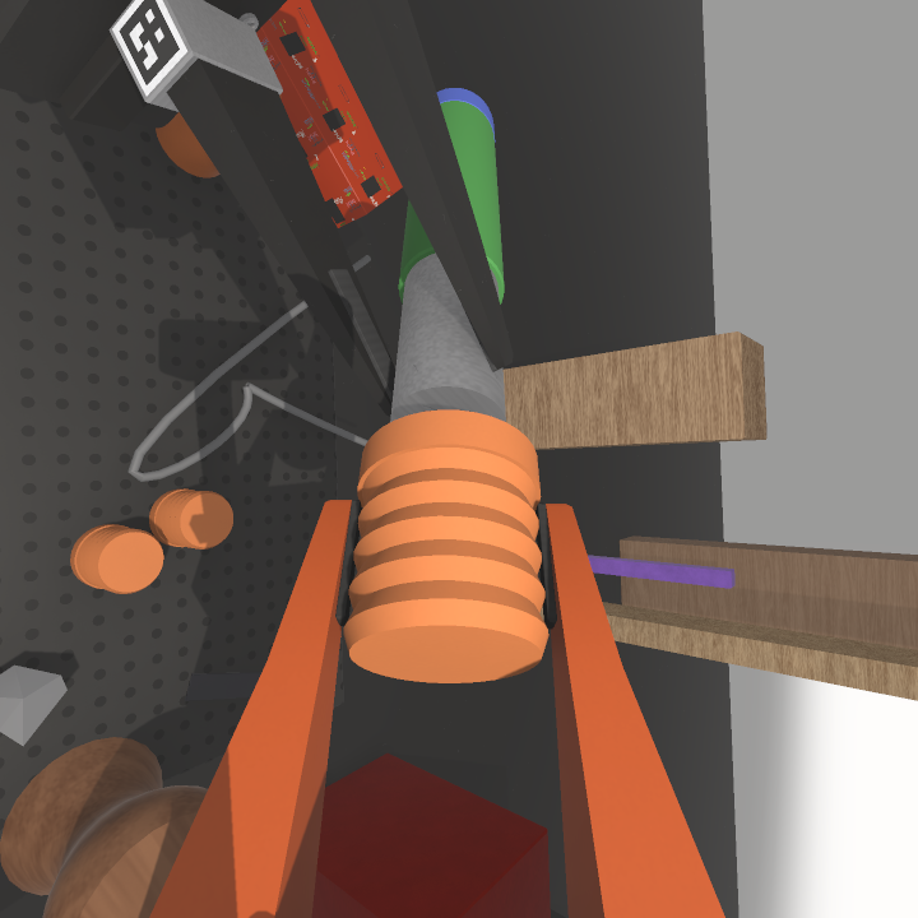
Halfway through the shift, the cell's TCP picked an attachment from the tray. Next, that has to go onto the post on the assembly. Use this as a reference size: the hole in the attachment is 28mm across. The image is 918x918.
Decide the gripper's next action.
It's lined up and straight, so guide it straight on.
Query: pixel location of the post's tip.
(448, 426)
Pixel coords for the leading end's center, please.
(449, 466)
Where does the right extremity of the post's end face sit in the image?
(505, 427)
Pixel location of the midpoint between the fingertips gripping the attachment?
(449, 506)
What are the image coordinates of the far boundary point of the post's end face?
(447, 459)
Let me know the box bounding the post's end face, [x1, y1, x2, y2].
[390, 386, 505, 459]
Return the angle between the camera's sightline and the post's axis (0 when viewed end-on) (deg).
51°
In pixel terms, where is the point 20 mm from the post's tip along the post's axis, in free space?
(446, 502)
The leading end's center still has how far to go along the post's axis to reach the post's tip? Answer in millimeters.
10.9 mm
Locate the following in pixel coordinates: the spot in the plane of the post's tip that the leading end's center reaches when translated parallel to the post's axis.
(450, 426)
